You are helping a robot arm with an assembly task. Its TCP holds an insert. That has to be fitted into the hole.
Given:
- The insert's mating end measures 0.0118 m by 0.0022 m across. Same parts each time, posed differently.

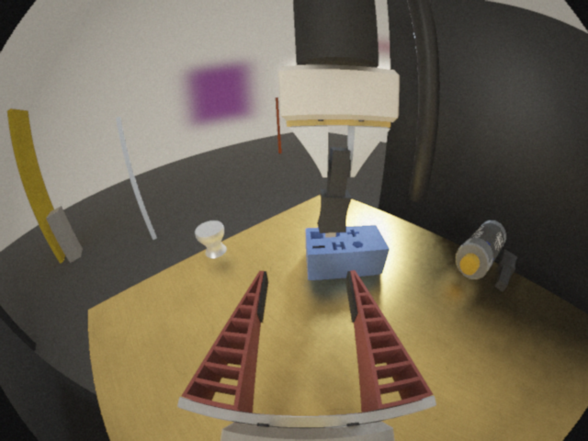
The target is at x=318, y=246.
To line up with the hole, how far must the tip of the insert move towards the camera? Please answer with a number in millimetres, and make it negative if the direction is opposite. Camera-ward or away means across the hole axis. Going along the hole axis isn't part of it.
4.1
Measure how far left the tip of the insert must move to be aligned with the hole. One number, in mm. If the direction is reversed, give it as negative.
12.5
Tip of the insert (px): x=330, y=236
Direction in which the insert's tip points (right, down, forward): [-0.03, 0.85, 0.53]
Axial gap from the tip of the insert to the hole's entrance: 12.2 mm

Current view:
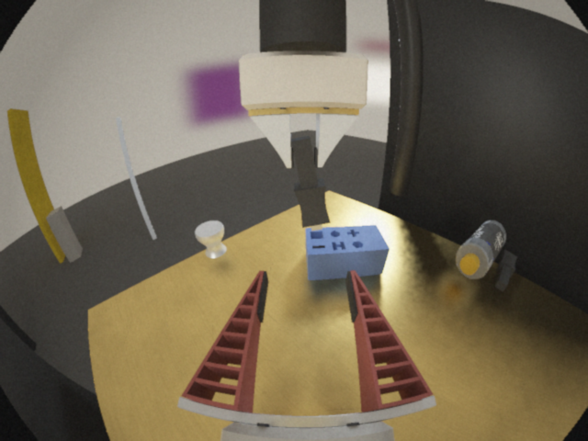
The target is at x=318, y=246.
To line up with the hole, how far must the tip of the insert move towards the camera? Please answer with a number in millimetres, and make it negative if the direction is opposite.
0.5
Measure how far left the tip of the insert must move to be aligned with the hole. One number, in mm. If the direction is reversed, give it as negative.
-2.3
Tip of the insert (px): x=317, y=229
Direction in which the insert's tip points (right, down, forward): [0.18, 0.83, 0.53]
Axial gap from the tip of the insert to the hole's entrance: 23.9 mm

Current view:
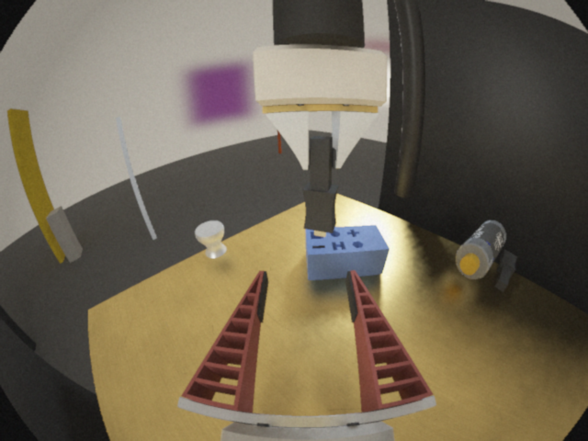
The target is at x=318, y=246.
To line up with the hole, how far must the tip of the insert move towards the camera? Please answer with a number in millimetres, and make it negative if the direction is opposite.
-12.5
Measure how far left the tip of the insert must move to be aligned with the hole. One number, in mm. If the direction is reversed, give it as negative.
1.1
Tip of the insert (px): x=320, y=235
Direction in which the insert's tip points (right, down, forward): [0.03, 0.85, 0.53]
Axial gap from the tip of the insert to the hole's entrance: 25.4 mm

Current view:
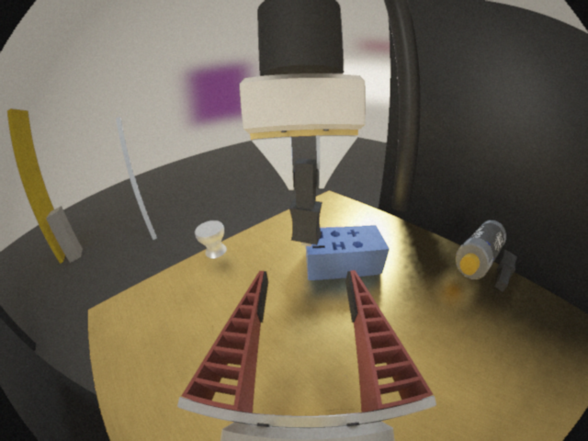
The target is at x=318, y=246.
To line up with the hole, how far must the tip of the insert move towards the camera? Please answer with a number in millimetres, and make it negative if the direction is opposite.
-1.3
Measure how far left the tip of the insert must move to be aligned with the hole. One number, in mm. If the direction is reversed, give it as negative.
-14.1
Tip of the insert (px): x=306, y=245
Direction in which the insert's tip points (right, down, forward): [0.02, 0.82, 0.58]
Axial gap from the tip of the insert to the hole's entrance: 3.4 mm

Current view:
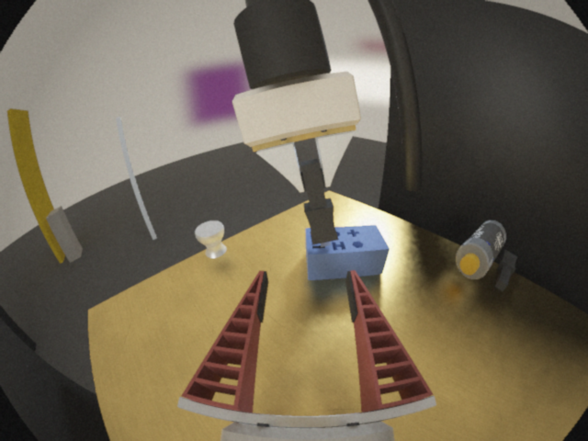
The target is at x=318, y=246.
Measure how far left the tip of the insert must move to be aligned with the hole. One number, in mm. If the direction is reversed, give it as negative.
8.1
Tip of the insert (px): x=325, y=245
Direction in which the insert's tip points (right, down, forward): [0.21, 0.84, 0.51]
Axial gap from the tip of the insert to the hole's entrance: 1.7 mm

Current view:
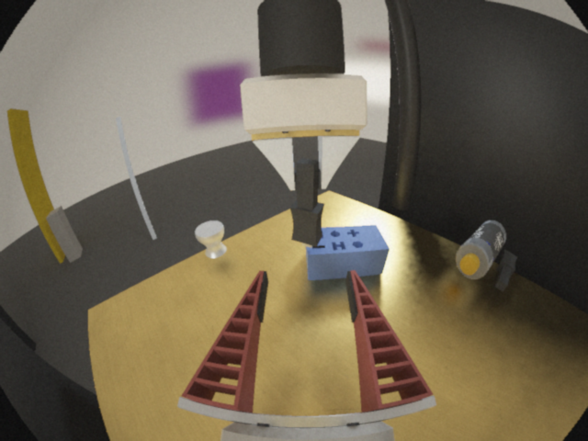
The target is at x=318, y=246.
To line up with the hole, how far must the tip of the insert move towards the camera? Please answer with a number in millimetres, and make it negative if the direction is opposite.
-2.2
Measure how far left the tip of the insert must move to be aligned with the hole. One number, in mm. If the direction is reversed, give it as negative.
-13.3
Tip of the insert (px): x=307, y=246
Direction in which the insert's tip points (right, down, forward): [0.01, 0.82, 0.57]
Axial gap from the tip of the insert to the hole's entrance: 3.1 mm

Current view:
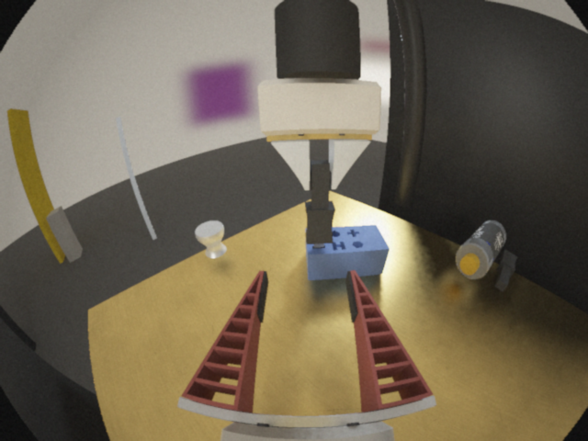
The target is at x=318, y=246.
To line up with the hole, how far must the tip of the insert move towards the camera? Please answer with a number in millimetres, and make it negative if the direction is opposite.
0.0
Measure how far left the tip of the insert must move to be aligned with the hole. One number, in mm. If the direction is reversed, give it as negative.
0.0
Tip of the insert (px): x=318, y=246
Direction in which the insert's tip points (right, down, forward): [0.03, 0.85, 0.53]
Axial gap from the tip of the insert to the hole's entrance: 0.2 mm

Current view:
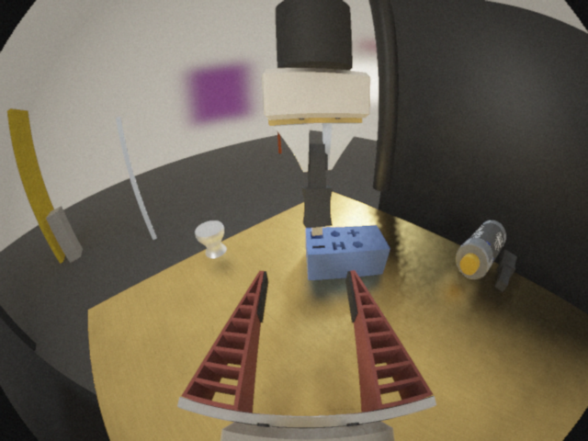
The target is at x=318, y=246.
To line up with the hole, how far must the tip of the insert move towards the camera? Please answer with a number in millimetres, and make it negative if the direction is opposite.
3.6
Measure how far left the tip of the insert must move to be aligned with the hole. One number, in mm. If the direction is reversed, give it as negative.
-1.9
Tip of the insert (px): x=317, y=234
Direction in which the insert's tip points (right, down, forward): [0.03, 0.96, 0.29]
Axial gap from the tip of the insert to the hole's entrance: 14.6 mm
